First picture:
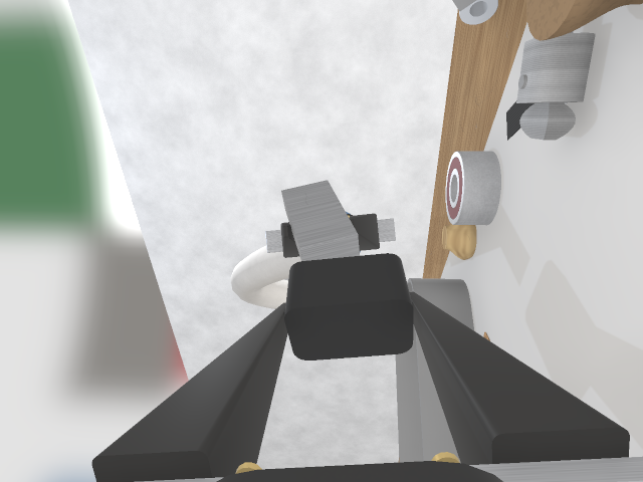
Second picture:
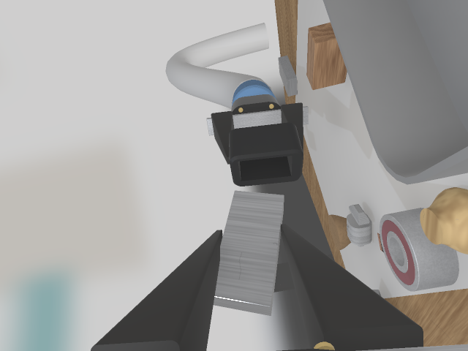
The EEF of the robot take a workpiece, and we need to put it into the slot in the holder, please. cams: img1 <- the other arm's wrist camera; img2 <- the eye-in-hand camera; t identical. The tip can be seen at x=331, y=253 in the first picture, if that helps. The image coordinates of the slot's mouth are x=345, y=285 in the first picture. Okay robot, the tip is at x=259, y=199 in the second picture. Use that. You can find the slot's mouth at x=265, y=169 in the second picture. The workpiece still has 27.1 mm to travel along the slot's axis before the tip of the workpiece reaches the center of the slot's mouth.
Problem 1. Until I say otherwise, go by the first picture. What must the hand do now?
Tilt the workpiece's tail end 14 degrees to the right, pivoting on its tip. Shift the workpiece 7 mm to the right. Then push it straight in.
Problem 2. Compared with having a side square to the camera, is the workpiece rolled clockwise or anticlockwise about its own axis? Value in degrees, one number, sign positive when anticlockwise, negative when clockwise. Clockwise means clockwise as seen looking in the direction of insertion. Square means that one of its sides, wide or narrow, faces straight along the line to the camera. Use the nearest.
12
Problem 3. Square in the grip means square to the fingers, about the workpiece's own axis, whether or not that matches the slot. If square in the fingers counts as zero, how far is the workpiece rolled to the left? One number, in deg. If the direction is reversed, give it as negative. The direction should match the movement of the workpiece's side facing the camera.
0
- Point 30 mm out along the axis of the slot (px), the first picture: x=343, y=248
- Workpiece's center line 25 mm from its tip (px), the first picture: x=320, y=228
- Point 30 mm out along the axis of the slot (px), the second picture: x=270, y=202
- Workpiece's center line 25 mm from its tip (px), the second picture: x=253, y=232
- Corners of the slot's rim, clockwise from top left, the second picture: x=237, y=161, x=292, y=155, x=291, y=176, x=241, y=181
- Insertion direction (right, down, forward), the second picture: [-0.03, -0.75, 0.66]
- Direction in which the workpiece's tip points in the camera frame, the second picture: [0.21, -0.76, 0.62]
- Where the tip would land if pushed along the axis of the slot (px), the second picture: x=256, y=169
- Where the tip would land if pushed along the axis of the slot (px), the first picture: x=331, y=287
